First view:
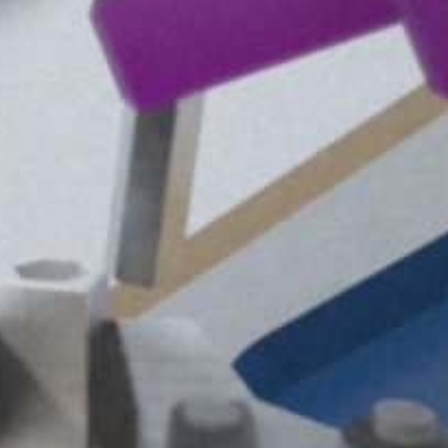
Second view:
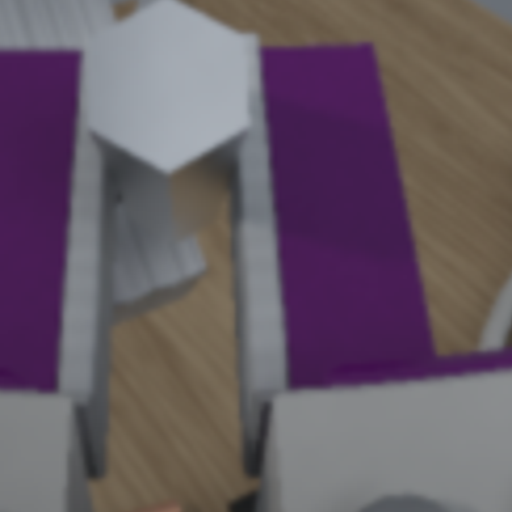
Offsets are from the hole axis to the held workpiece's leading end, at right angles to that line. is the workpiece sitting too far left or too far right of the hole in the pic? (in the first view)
too far right
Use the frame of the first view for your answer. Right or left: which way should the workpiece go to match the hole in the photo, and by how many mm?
Left, 10.4 mm
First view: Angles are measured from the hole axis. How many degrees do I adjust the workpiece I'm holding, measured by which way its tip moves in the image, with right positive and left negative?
6.9°
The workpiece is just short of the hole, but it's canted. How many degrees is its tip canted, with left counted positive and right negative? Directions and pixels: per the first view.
+6.9°
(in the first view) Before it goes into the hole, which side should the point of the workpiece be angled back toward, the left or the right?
It should be angled back toward the right.
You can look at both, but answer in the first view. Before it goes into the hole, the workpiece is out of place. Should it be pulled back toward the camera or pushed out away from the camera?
Pushed out
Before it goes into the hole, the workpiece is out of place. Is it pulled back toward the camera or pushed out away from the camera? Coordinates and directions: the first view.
Pulled back
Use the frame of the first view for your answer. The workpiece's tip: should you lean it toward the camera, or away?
toward
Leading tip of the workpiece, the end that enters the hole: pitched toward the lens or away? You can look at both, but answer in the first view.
Away
